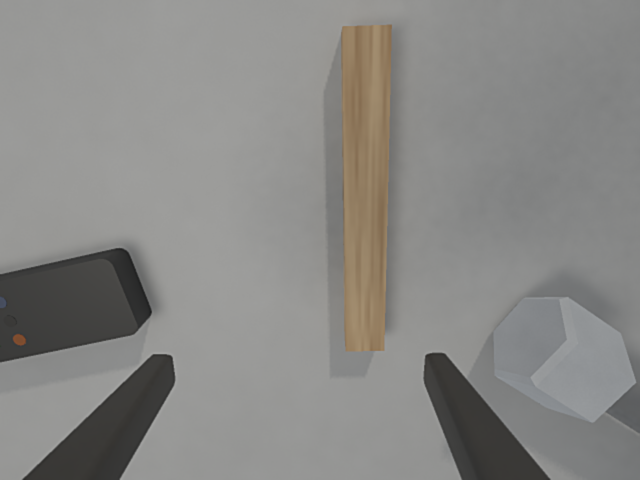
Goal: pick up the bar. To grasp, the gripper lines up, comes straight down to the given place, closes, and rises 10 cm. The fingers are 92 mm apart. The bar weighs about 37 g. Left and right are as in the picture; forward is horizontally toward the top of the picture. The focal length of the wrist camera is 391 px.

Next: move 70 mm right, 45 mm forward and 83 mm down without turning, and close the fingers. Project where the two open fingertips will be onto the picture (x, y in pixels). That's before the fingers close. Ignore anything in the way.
[352, 202] and [524, 200]

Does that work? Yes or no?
No

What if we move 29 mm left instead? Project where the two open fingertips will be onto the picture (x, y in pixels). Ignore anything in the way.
[95, 367] and [344, 367]

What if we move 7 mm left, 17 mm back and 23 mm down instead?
[181, 369] and [391, 368]
